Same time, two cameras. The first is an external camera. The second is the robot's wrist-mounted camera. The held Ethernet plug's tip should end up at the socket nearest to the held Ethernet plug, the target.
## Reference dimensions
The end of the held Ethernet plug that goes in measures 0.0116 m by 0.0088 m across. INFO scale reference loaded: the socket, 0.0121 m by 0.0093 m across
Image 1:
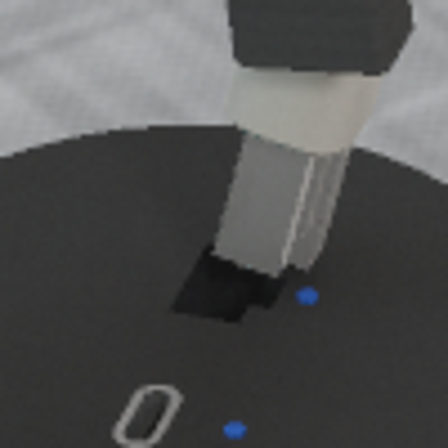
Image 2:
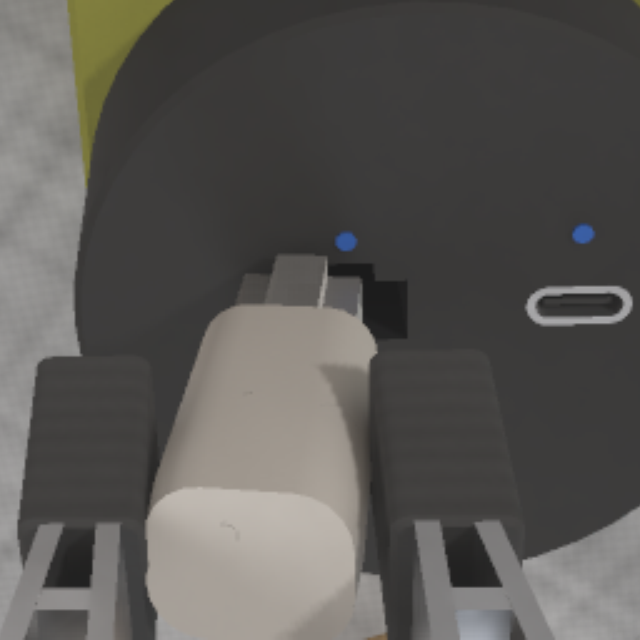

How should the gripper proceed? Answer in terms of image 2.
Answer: Swing the held Ethernet plug's back end 6 degrees right and 12 degrees farther from the camera, pivoting on its leading end. Shift the held Ethernet plug 4.3 mm right and 2.8 mm farther from the camera. Then slide it straight in.
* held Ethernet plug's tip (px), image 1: (261,242)
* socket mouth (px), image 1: (222,283)
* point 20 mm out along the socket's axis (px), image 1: (221,110)
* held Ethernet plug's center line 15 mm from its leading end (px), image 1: (297,111)
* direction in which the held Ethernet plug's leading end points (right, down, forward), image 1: [-0.19, 0.84, 0.50]
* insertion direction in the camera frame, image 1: [0.04, 0.84, 0.55]
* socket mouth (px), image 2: (347,311)
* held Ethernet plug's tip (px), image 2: (303,305)
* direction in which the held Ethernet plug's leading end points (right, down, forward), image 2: [0.23, -0.23, 0.95]
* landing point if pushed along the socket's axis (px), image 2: (302,292)
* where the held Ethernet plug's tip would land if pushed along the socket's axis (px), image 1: (261,262)
